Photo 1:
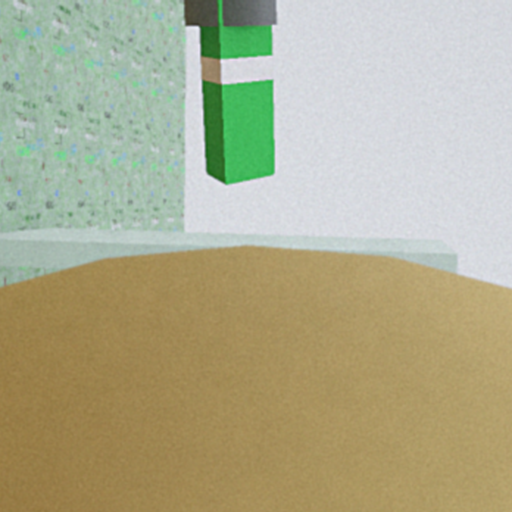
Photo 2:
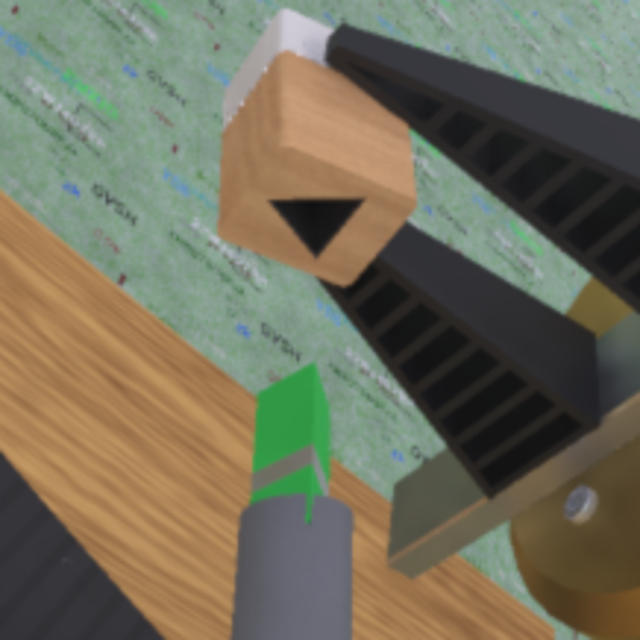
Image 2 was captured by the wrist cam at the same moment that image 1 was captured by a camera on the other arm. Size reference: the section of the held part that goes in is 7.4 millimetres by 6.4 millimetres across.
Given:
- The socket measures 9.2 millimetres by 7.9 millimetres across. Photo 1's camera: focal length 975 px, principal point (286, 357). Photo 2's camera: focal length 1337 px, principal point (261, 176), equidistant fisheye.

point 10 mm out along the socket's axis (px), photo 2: (318, 290)
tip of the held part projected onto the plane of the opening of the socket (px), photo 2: (299, 240)
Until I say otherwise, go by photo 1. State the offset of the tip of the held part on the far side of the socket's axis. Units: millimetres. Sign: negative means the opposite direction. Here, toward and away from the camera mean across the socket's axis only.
-0.3
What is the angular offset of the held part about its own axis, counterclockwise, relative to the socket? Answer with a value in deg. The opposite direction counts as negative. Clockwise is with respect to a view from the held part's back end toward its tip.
42
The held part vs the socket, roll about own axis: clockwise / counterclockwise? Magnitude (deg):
counterclockwise, 42°
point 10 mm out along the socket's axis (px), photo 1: (269, 269)
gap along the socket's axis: 19.7 mm
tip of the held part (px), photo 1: (235, 178)
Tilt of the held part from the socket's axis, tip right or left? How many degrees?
right, 2°
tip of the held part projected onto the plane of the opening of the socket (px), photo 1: (236, 358)
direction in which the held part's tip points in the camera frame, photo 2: [0.05, -0.68, 0.73]
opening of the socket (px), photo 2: (316, 219)
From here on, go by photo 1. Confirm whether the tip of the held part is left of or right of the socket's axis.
left
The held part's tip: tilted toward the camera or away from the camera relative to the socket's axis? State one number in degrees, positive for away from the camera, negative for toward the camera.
-2
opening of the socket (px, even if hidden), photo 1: (269, 357)
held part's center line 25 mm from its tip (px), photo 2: (291, 618)
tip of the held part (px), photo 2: (301, 386)
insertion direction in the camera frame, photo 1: [-0.01, 0.93, 0.37]
